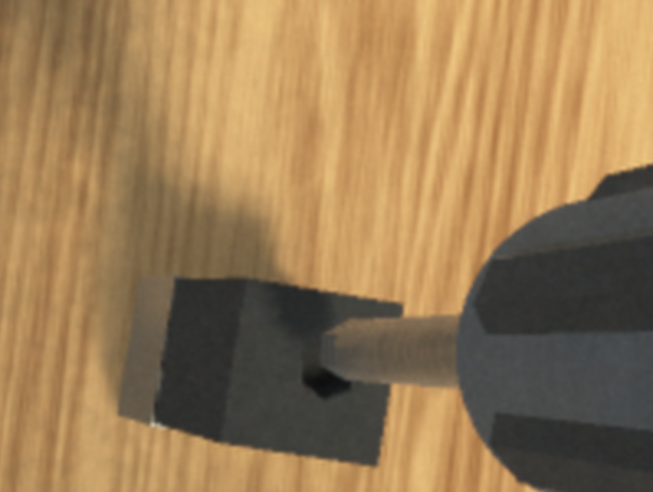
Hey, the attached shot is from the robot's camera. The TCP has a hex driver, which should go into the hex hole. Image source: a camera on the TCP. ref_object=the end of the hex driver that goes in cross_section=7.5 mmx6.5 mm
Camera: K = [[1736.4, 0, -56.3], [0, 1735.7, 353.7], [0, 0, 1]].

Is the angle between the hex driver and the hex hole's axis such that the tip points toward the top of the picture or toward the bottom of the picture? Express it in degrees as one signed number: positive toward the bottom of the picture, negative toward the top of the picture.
1
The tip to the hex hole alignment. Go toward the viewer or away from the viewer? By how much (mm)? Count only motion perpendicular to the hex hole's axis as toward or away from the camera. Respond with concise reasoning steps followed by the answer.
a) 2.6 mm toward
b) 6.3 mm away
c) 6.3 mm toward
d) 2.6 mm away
Tip at (345, 350), hex hole at (329, 369)
Gap along the axis ≈ 11.9 mm
Pushed straight in, it lands at (313, 347)
Its miss has a component of 18.5 px toward the viewer
Scale that way ≈ 7.19 px/mm
Offset = 18.5 / 7.19 = 2.6 mm
Final answer: d
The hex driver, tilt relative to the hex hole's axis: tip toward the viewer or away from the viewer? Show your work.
If it were straight, the hex driver would be seen about 21° from end-on
It's seen about 13° from end-on
Its back end leans 21 - 13 = 8° toward the viewer, so its tip points away from the viewer
Final answer: Away
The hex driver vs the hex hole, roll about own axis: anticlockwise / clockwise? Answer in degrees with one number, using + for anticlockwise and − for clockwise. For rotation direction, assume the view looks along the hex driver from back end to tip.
8
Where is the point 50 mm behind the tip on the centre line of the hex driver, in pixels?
(466, 351)
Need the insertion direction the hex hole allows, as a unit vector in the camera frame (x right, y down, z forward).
[-0.13, -0.04, 0.99]
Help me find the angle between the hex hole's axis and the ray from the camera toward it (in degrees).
20°
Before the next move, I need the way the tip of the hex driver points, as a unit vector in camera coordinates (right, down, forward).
[-0.01, -0.01, 1.00]
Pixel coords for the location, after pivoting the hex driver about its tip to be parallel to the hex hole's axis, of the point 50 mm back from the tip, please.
(530, 368)
